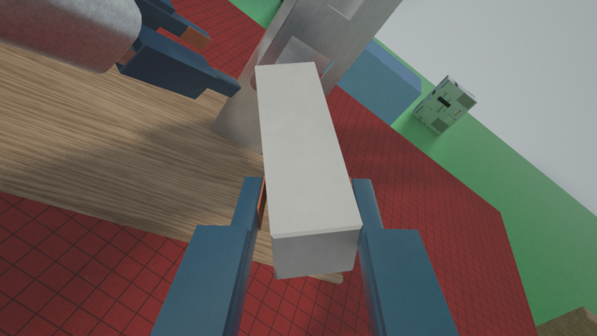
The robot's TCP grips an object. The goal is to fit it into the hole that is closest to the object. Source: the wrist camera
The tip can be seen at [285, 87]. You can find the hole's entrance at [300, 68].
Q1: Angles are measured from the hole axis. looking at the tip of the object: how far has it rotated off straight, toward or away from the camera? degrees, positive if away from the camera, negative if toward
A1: -6°
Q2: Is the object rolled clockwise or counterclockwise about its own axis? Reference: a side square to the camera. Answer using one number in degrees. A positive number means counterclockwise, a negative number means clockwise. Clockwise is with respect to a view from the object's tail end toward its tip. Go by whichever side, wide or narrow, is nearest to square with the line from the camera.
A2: -7
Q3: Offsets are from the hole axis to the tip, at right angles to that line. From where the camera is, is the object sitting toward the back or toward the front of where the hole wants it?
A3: front
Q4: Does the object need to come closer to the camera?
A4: No.
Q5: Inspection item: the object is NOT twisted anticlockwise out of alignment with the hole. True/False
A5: False
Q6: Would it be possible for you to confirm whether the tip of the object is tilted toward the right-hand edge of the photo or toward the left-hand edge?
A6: It is tilted toward the left-hand edge.
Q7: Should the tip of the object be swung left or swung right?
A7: It should be swung right.
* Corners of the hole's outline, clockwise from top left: [292, 35], [334, 62], [306, 98], [267, 75]
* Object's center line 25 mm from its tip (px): [289, 111]
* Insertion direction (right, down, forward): [0.03, -0.65, 0.76]
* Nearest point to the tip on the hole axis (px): [297, 100]
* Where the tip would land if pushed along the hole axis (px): [289, 57]
